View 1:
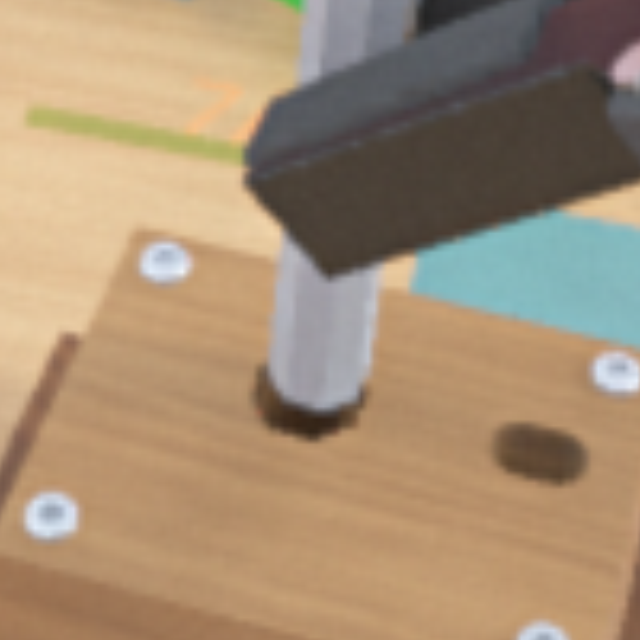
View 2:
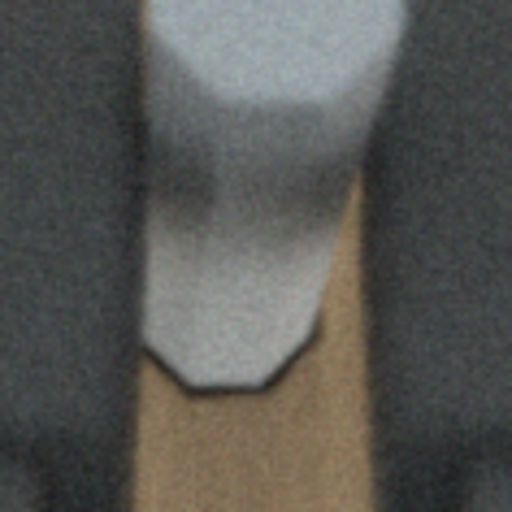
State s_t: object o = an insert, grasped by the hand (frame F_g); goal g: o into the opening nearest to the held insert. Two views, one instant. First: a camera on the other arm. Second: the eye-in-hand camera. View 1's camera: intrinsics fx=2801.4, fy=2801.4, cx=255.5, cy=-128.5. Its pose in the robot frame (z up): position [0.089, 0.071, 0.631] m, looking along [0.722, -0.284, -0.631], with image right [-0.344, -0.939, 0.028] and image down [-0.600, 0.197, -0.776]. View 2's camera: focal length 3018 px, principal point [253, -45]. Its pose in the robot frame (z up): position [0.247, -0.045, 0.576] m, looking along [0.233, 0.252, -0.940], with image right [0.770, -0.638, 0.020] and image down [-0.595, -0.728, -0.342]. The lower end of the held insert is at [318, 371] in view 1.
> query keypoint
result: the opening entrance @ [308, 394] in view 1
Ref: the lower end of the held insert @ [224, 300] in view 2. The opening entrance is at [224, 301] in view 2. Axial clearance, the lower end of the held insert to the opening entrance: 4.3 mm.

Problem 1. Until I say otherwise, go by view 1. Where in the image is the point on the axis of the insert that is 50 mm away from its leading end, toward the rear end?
[357, 32]

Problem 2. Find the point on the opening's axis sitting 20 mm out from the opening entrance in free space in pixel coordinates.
[315, 270]

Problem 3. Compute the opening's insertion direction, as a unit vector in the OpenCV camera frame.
[-0.03, 0.78, 0.63]

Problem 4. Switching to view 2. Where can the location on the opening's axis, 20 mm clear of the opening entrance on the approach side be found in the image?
[227, 219]

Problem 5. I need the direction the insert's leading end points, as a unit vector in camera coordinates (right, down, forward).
[-0.04, 0.31, 0.95]

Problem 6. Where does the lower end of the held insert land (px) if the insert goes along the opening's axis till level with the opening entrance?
[223, 316]

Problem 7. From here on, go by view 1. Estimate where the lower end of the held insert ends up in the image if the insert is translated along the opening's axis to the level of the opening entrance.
[316, 397]

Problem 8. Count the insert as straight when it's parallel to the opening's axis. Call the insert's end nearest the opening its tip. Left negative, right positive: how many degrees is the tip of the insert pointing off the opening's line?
-2°

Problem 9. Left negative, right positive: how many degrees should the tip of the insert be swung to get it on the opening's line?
2°

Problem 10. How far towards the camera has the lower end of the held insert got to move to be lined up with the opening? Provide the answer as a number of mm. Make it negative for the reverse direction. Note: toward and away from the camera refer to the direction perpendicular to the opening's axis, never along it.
-0.3

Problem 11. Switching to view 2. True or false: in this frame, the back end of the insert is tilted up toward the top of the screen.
False

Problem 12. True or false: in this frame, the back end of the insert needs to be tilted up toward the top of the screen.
True
